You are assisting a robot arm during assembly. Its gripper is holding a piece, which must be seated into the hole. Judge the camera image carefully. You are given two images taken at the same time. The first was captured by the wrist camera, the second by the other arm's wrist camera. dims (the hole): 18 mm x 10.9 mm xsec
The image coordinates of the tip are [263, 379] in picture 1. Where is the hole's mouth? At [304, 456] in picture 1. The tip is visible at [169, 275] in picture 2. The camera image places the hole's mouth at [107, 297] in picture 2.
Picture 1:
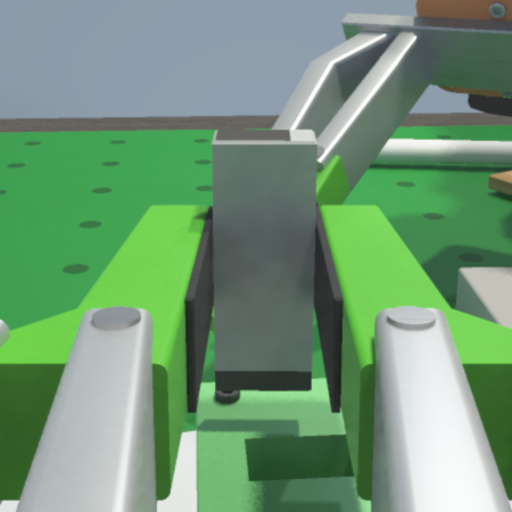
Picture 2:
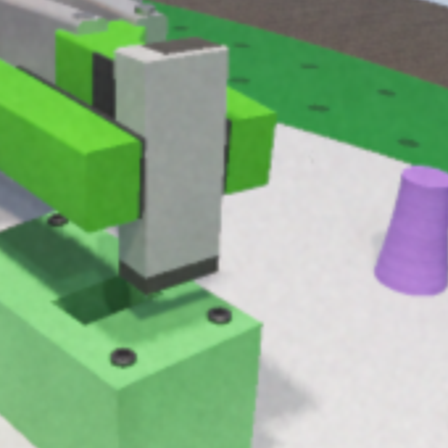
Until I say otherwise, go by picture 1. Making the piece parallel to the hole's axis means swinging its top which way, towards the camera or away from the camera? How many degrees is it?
0.0°
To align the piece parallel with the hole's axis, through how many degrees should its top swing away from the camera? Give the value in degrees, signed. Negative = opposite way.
0.0
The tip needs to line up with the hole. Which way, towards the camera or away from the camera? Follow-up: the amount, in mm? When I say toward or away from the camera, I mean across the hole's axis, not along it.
10.2 mm towards
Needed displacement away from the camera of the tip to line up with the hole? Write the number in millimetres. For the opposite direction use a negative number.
-10.2
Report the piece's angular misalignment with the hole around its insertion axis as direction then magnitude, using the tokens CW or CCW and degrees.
CW 4.8
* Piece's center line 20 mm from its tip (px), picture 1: [263, 265]
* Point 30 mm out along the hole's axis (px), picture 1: [308, 276]
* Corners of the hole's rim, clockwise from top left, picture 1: [244, 438], [355, 433], [369, 475], [248, 481]
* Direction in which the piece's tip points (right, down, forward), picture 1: [-0.01, 0.96, 0.28]
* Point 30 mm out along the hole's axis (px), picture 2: [102, 144]
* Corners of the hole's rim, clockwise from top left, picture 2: [49, 301], [127, 271], [164, 293], [84, 326]
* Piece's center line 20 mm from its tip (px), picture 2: [170, 169]
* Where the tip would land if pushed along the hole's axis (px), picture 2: [168, 311]
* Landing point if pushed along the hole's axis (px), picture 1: [263, 419]
